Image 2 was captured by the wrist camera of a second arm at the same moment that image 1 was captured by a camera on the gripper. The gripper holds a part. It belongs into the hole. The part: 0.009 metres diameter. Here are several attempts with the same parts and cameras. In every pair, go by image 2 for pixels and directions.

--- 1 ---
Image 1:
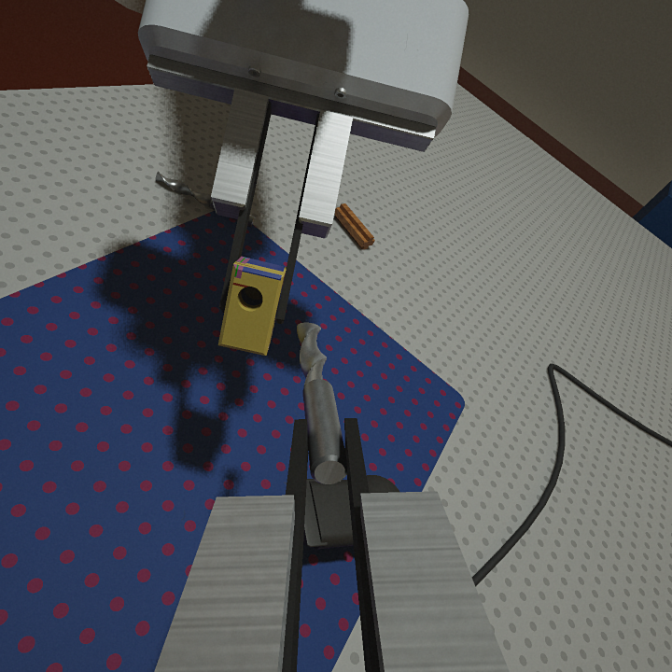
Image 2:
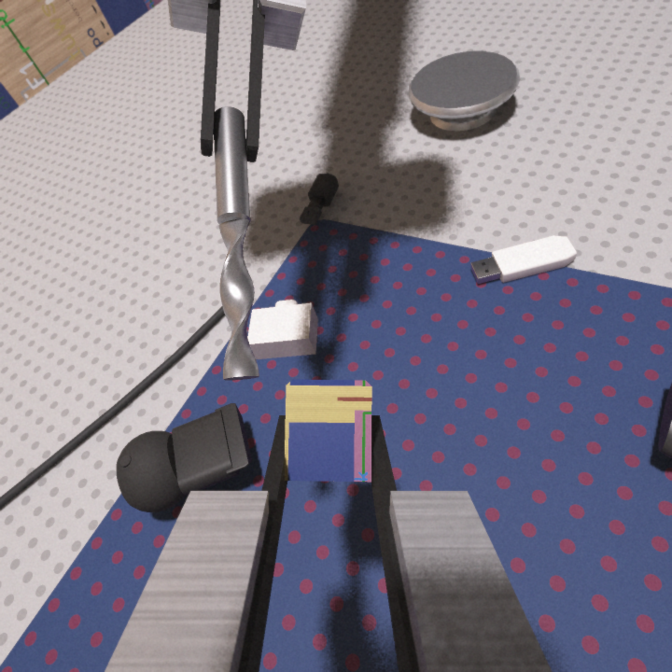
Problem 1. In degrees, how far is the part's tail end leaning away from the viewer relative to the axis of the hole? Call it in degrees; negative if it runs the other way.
9

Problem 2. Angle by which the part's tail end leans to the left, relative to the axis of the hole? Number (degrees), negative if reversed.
5
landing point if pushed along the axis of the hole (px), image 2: (241,380)
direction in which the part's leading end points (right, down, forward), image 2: [0.10, 0.96, -0.26]

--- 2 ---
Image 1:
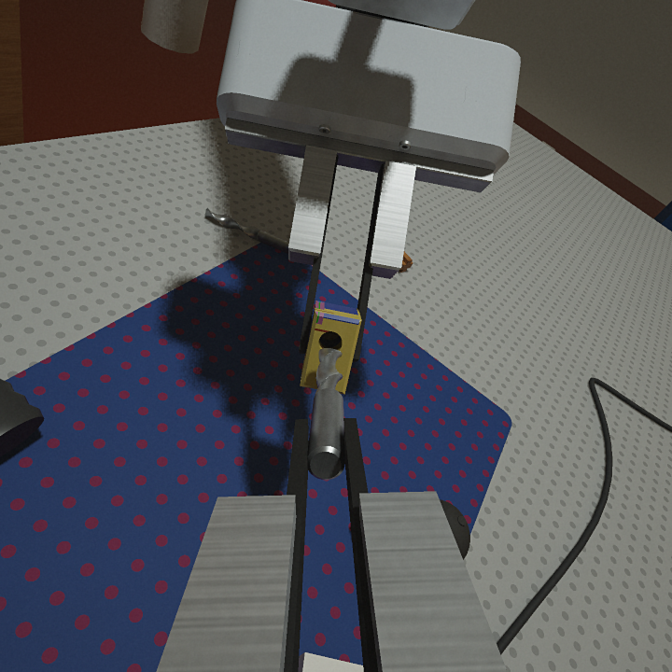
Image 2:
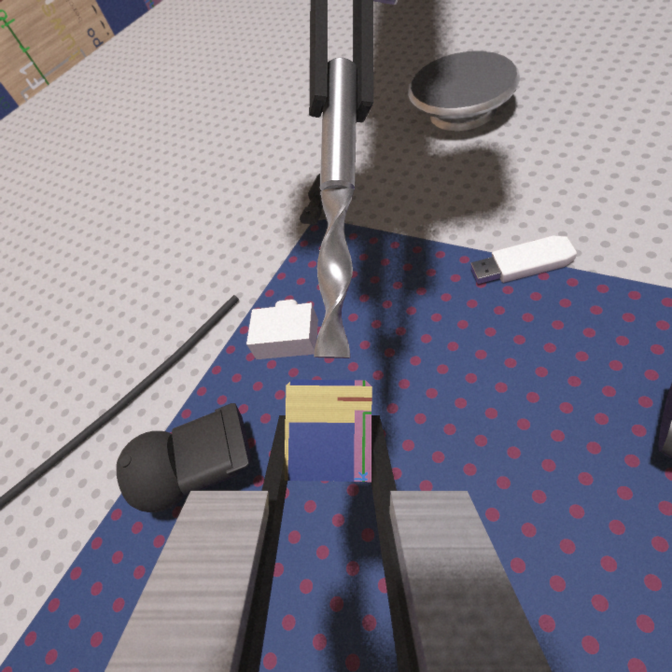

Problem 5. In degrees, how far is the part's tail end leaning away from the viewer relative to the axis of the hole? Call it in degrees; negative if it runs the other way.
2

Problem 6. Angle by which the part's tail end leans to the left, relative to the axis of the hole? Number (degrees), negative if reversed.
-1
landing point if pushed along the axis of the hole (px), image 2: (332,381)
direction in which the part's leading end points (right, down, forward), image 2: [-0.03, 0.99, -0.14]

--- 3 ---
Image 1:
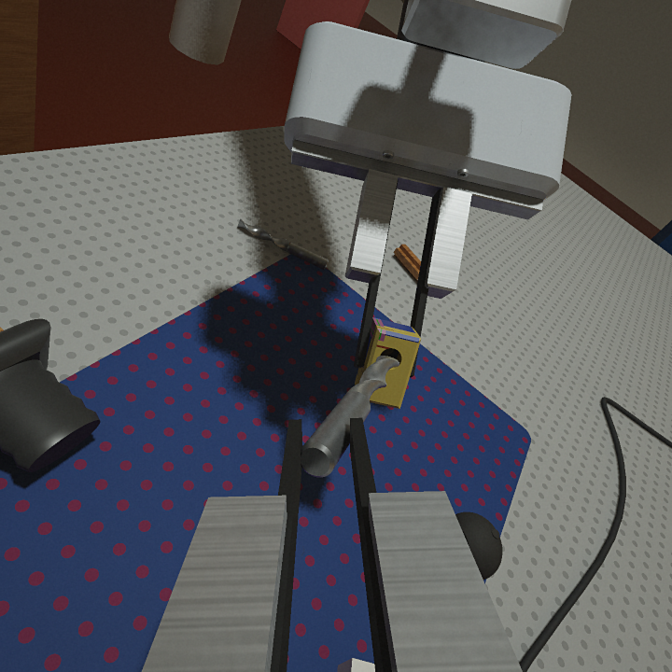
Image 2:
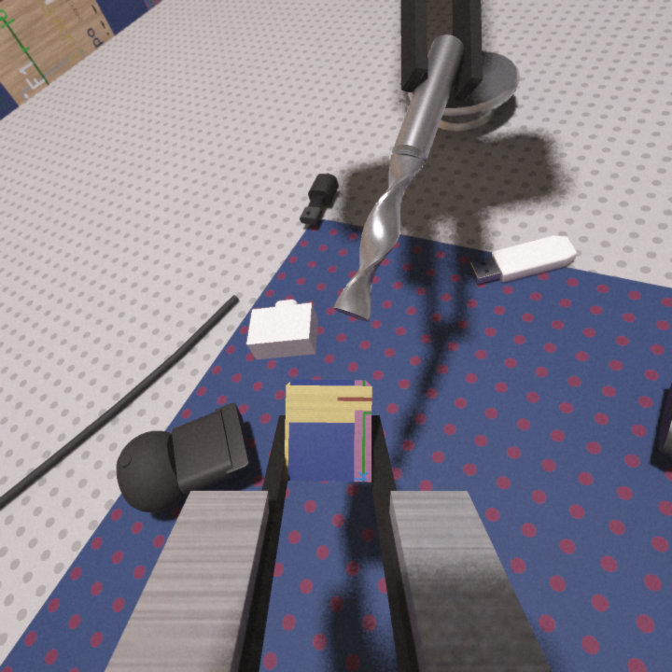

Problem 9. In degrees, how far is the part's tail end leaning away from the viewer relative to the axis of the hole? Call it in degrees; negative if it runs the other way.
5

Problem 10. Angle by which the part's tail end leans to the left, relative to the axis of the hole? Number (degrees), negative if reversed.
-19
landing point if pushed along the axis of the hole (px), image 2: (350,381)
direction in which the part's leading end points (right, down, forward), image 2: [-0.34, 0.92, -0.19]

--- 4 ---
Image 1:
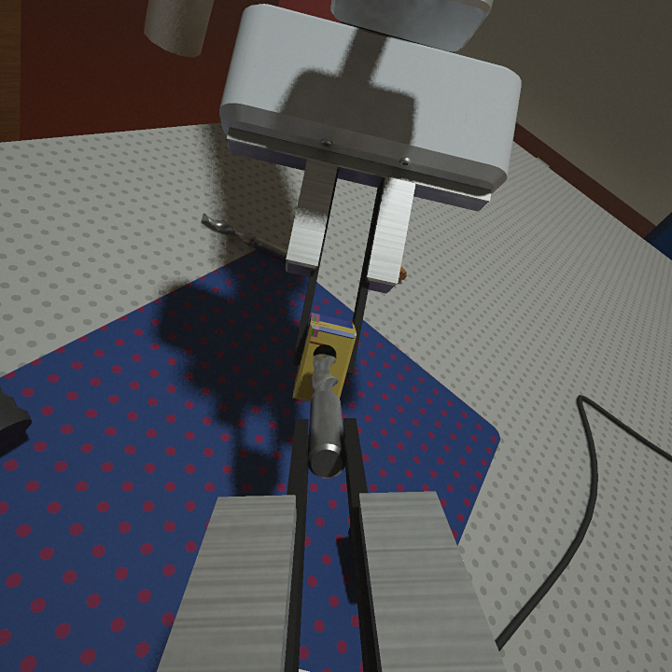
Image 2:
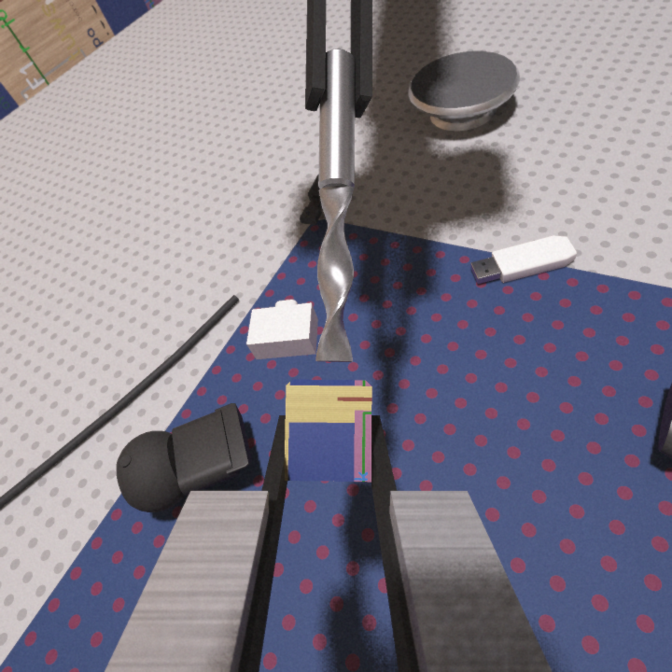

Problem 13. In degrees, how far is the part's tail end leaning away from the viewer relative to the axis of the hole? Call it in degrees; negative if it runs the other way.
0

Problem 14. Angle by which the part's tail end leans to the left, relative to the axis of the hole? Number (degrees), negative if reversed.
0
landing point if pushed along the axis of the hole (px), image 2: (334,381)
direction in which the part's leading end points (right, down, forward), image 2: [-0.01, 0.99, -0.11]

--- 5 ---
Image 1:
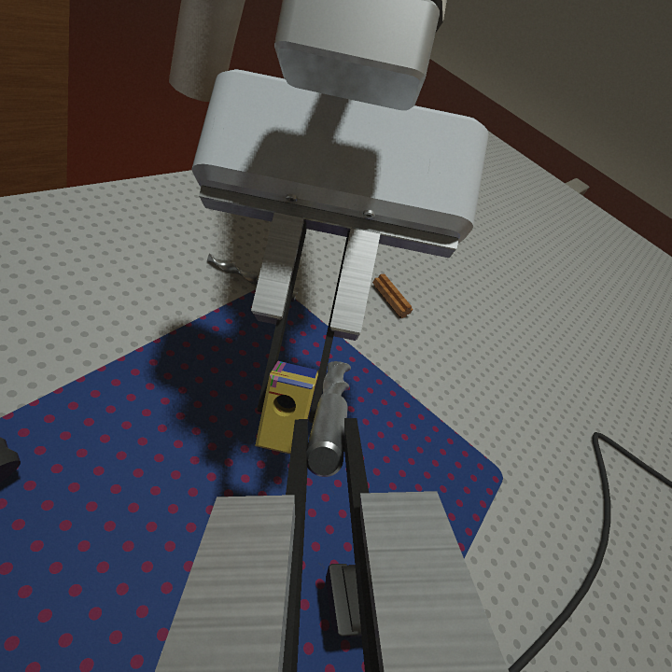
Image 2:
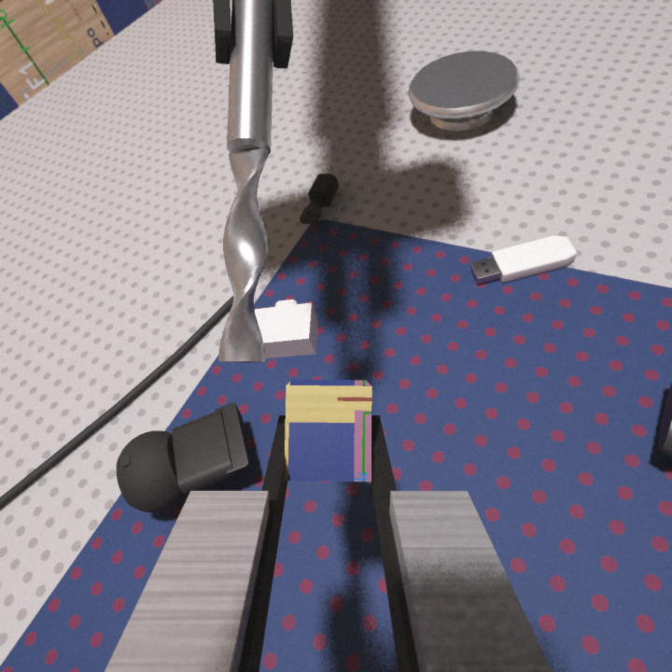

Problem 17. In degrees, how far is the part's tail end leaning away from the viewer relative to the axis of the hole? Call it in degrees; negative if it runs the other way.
0

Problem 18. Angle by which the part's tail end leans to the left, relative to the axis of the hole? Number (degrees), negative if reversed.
0
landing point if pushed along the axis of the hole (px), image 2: (241,376)
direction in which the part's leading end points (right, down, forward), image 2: [-0.01, 0.99, -0.11]
